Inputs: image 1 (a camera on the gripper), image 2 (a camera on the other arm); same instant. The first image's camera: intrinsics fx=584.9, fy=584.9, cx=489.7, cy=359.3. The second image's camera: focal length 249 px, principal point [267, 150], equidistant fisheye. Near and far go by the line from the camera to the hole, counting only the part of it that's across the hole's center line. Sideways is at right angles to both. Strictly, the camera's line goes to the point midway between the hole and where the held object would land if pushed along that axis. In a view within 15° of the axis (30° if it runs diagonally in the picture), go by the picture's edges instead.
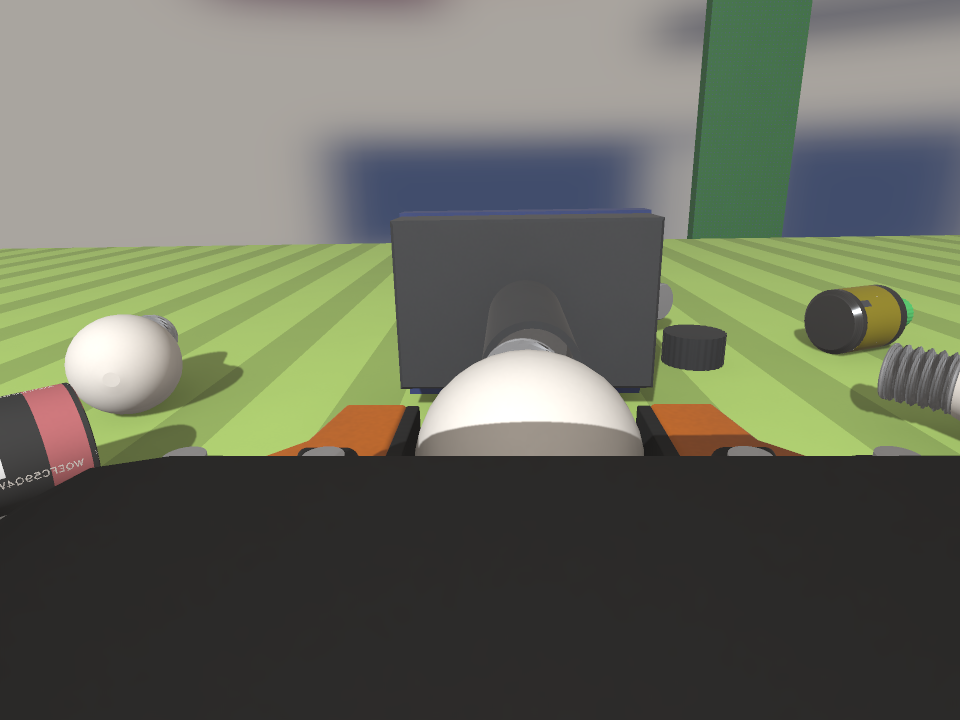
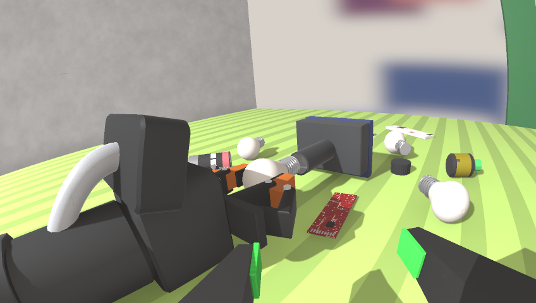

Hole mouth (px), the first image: [531, 370]
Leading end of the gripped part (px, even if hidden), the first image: [522, 377]
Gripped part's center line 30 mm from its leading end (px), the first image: [527, 442]
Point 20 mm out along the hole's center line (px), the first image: [536, 406]
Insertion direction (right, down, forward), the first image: [0.03, -0.30, 0.95]
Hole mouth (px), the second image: [298, 163]
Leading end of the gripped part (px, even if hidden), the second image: [292, 164]
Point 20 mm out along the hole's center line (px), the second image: [284, 171]
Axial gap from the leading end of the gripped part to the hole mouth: 6.0 mm
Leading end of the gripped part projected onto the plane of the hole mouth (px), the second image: [296, 162]
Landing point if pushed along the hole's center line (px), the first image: [521, 367]
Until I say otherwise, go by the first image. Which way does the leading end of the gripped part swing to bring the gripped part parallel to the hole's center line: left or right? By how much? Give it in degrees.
0.0 degrees
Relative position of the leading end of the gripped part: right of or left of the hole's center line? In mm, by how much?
Left, 2.0 mm
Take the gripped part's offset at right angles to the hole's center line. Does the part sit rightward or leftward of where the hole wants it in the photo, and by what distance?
Leftward, 2.0 mm
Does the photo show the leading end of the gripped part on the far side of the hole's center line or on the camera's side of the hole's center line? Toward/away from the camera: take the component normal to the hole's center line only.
Camera's side
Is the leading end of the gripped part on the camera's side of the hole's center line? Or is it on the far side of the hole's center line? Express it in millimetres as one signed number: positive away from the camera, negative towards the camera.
-0.8
